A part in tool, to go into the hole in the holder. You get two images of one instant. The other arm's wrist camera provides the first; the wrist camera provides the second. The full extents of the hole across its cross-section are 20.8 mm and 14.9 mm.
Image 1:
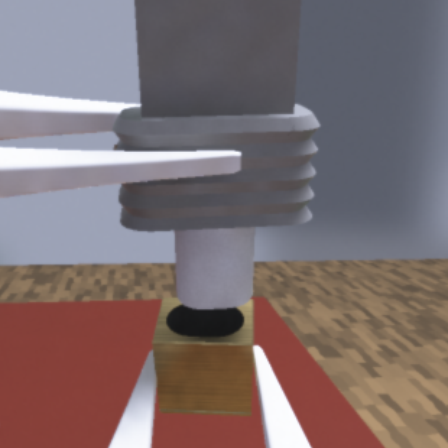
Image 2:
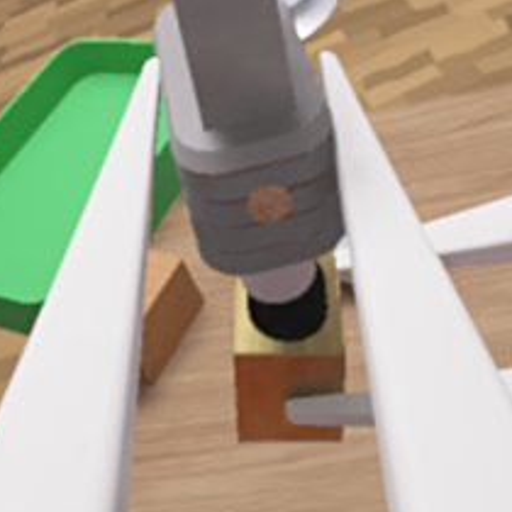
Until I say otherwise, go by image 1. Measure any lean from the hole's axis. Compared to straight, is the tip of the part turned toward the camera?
Yes

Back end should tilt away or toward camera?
toward

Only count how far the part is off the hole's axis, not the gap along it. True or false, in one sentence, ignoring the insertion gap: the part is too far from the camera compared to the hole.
True, it is too far from the camera.

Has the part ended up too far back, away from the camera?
Yes

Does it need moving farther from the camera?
No.

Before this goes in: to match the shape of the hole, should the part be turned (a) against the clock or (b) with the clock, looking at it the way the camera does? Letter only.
b

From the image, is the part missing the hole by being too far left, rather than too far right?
No

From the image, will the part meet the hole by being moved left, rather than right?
Yes

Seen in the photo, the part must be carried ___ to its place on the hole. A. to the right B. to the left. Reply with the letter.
B

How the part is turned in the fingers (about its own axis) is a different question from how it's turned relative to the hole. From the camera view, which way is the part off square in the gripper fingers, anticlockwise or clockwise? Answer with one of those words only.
anticlockwise

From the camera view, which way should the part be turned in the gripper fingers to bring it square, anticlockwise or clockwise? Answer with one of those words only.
clockwise
